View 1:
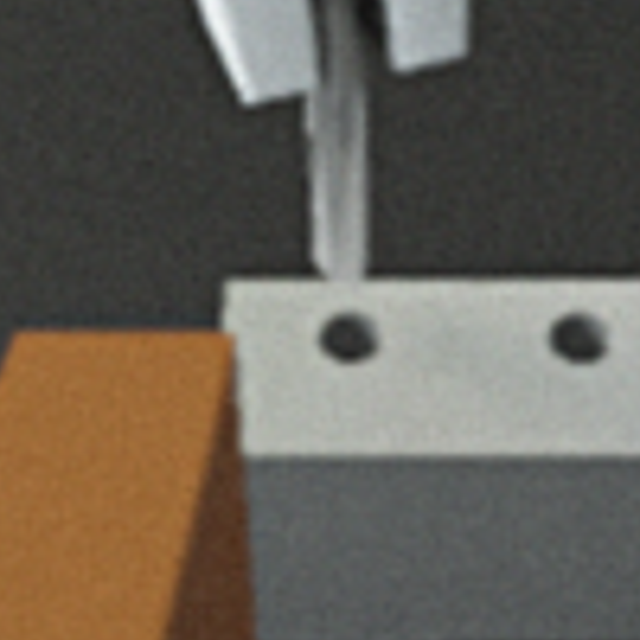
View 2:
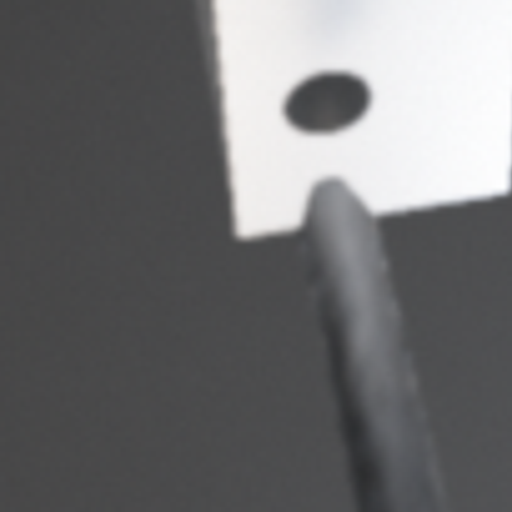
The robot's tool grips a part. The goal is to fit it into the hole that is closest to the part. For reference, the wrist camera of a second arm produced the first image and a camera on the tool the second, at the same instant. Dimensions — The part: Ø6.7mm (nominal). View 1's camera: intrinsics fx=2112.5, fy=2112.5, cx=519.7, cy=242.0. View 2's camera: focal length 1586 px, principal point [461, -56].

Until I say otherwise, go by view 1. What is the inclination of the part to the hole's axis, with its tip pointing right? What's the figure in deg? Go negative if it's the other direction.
1
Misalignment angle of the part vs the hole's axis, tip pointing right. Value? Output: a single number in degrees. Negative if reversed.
1
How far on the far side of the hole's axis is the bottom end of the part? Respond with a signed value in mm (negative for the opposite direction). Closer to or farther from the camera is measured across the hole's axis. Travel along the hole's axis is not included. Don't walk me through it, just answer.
1.9
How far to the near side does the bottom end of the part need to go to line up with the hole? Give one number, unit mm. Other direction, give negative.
1.9
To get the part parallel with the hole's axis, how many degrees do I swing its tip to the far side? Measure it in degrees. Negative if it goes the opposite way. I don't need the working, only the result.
1
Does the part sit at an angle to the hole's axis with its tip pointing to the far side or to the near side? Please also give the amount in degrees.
near side, 1°
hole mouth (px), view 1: [351, 337]
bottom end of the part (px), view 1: [345, 278]
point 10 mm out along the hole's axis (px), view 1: [349, 291]
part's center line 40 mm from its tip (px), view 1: [332, 60]
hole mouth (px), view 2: [327, 103]
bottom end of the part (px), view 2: [328, 189]
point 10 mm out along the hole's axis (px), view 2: [347, 180]
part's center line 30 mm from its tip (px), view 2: [395, 481]
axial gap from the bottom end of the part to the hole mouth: 10.2 mm
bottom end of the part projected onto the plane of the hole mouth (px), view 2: [309, 110]
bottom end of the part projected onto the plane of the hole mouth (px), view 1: [347, 326]
